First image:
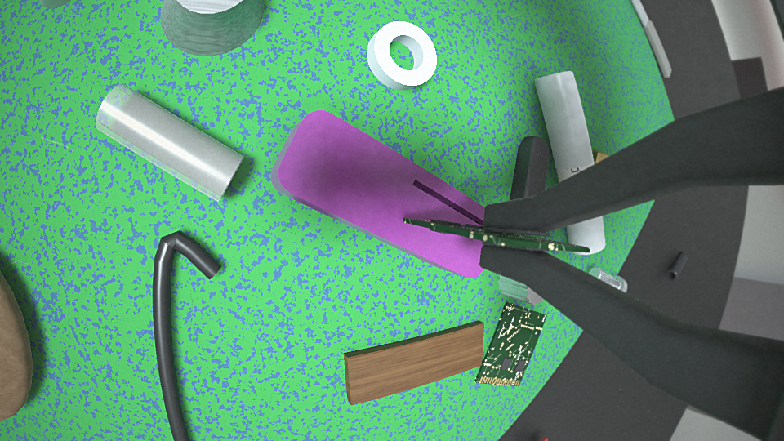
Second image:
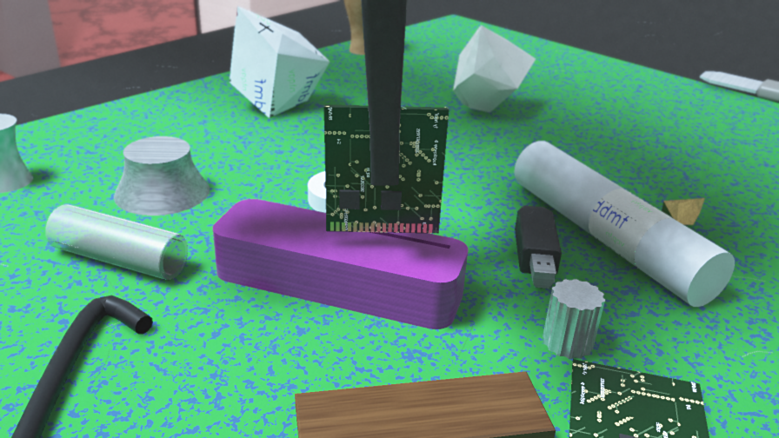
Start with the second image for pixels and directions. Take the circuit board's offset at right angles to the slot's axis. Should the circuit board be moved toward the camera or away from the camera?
away from the camera
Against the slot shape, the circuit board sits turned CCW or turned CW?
CCW
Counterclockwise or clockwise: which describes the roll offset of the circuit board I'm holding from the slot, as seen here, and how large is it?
Counterclockwise, 18°.
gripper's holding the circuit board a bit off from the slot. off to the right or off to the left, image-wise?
to the left
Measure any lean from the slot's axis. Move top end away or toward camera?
away
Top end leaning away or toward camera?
toward
